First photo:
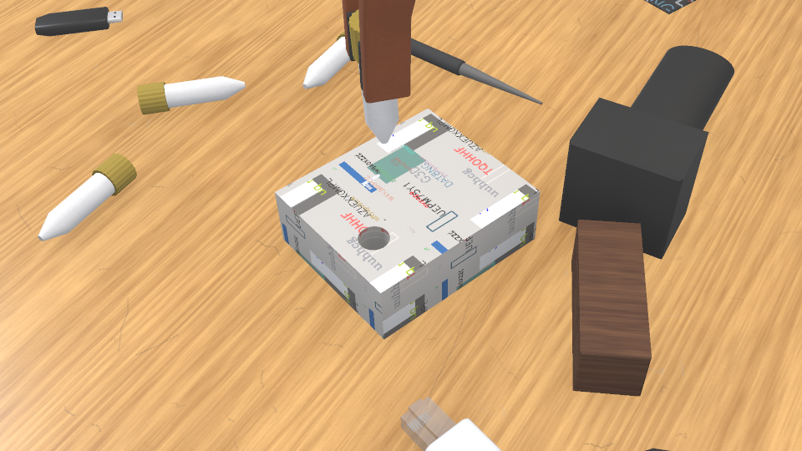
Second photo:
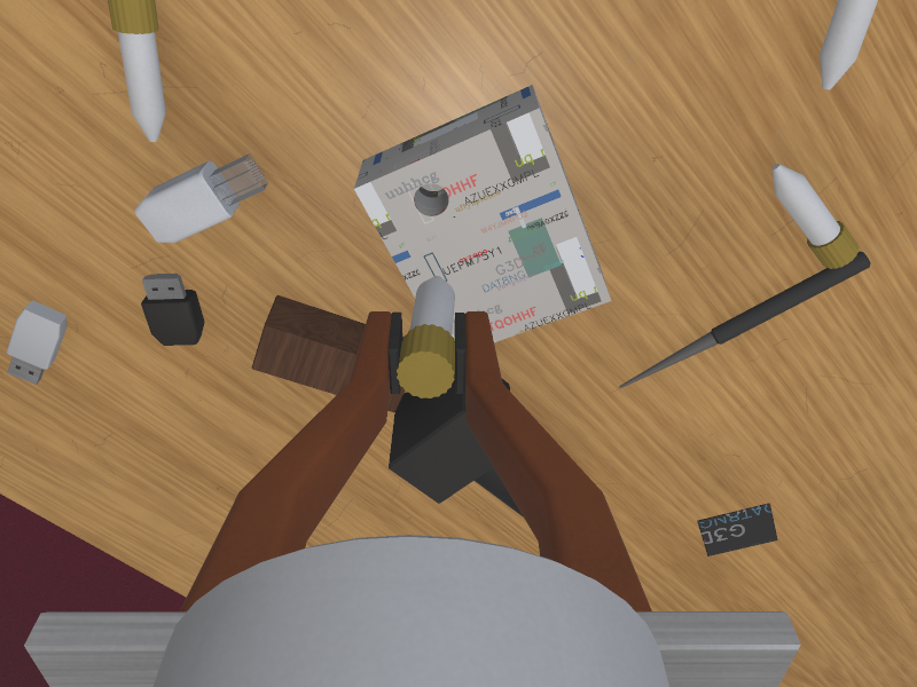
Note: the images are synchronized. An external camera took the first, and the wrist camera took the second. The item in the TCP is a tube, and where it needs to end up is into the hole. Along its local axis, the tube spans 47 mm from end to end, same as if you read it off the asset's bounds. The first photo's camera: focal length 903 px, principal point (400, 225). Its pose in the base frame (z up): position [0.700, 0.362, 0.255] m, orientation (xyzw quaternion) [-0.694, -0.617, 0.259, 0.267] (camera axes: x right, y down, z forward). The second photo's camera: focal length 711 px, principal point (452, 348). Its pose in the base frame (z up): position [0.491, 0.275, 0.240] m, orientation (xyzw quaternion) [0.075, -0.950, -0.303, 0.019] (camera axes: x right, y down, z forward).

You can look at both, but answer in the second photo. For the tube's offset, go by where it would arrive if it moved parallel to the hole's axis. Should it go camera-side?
Yes.
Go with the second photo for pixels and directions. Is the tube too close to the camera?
No.
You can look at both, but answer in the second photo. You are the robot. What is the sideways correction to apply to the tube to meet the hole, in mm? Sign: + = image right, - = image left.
-3.5 mm
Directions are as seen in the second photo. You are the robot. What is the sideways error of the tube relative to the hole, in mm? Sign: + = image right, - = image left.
+3.5 mm
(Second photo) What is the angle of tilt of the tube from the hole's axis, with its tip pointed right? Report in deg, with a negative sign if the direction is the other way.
+2
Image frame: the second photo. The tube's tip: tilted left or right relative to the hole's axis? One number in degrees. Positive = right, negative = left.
+2
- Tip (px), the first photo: (384, 140)
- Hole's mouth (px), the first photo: (373, 238)
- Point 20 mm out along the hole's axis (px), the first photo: (370, 197)
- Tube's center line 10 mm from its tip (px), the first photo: (381, 117)
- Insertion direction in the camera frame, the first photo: [0.03, 0.69, 0.72]
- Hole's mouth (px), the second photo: (431, 200)
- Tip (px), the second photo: (437, 279)
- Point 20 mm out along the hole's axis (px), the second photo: (429, 227)
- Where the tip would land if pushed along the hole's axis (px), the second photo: (440, 218)
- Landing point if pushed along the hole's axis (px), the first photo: (389, 228)
